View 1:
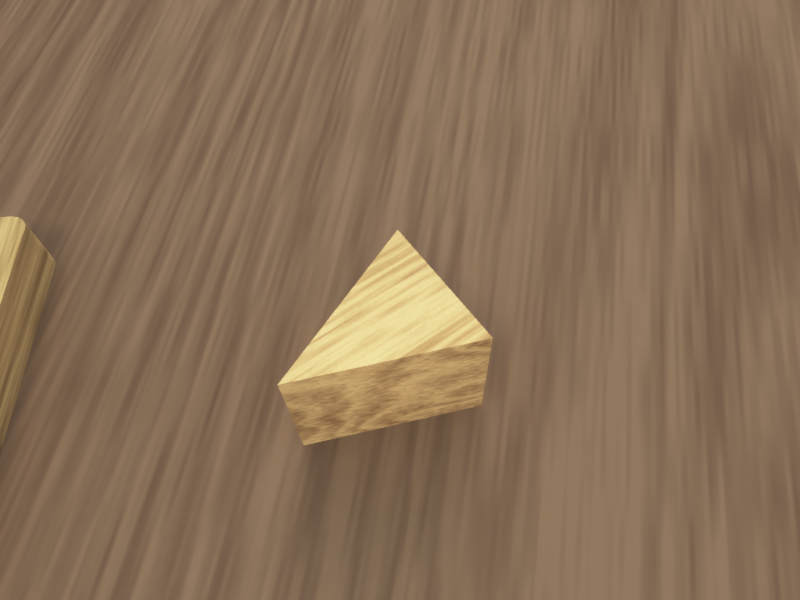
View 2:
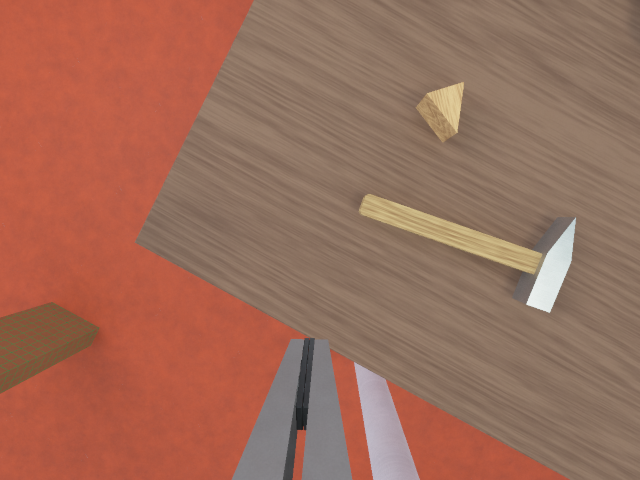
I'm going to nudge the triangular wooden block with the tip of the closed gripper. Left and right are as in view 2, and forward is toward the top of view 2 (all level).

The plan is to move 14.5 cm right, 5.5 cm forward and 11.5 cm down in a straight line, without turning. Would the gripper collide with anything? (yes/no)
no
